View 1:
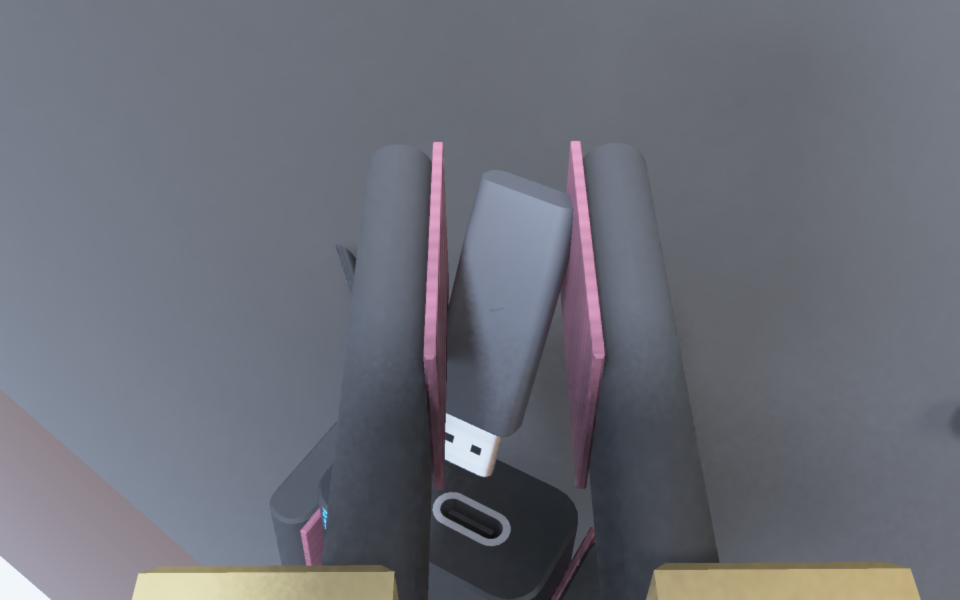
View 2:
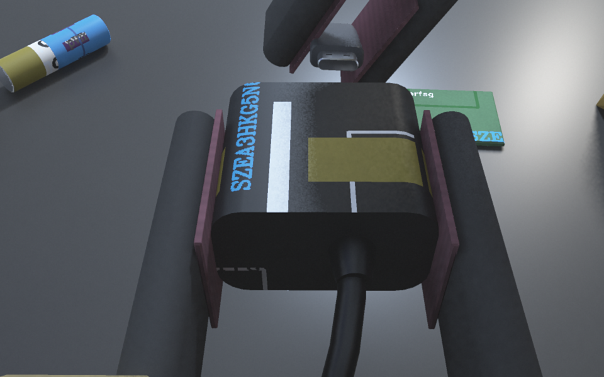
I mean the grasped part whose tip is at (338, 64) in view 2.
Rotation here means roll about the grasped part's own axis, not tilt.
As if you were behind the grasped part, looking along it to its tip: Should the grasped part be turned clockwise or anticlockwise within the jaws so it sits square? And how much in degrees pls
anticlockwise, 25°
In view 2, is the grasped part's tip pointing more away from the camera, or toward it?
toward
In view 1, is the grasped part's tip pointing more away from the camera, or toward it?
away
